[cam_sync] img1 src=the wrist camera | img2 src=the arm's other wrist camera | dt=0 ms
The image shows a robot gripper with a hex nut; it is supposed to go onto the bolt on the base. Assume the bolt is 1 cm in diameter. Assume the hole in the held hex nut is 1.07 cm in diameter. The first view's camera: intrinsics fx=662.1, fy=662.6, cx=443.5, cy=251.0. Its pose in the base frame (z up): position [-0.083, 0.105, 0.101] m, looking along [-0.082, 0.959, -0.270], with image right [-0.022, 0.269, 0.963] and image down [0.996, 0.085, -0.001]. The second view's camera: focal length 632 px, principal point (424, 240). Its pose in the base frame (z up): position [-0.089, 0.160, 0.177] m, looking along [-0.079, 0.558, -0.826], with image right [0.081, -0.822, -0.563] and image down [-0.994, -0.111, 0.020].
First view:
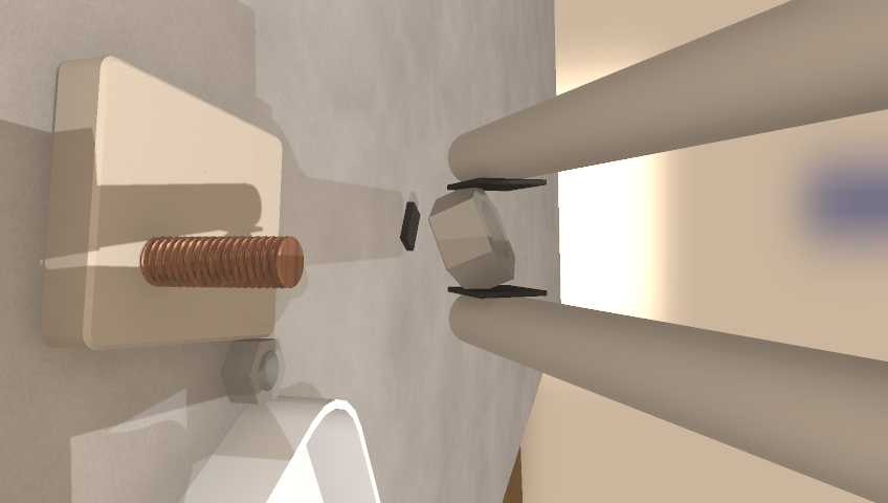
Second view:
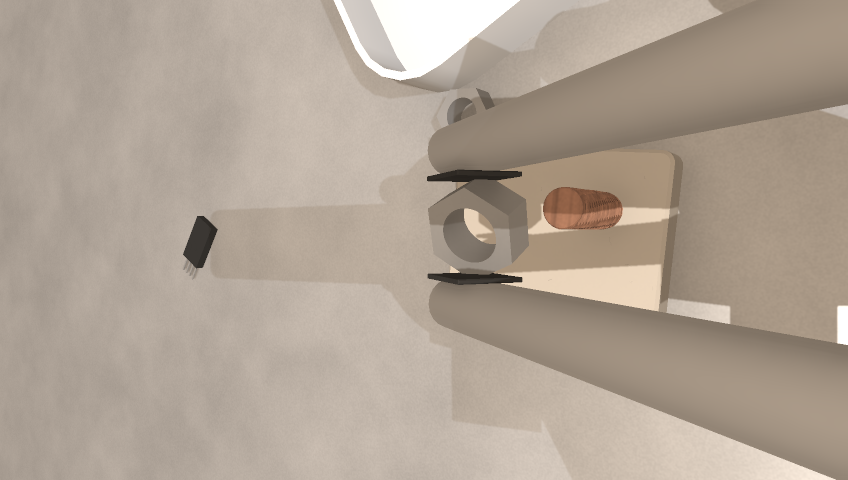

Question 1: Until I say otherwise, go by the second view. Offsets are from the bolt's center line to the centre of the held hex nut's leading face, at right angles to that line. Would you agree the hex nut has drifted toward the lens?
No
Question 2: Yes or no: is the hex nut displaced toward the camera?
No
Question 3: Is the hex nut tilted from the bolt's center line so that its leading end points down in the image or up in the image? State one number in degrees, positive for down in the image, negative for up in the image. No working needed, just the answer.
-22
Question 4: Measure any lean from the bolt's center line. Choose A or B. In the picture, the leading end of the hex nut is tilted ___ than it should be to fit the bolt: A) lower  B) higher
B
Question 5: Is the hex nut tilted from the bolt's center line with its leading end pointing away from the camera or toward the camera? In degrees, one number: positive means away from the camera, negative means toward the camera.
3
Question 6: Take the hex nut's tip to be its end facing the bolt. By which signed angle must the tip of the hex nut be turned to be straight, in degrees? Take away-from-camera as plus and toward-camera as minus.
-3°
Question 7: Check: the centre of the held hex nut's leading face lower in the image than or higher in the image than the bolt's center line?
Lower
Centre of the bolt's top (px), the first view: (292, 262)
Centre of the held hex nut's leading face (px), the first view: (451, 247)
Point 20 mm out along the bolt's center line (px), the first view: (394, 262)
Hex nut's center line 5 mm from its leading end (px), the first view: (477, 236)
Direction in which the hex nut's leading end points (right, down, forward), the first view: [-0.88, 0.37, 0.28]
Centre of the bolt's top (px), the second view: (562, 208)
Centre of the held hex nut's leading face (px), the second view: (488, 218)
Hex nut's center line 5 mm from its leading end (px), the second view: (477, 228)
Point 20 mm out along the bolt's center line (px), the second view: (524, 206)
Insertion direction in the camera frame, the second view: [0.56, -0.02, 0.83]
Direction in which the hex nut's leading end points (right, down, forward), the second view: [0.50, -0.39, 0.77]
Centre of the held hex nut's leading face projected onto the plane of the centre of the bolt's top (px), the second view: (550, 219)
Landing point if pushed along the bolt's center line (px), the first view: (299, 247)
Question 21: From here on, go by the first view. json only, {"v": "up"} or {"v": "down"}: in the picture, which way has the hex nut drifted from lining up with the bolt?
{"v": "up"}
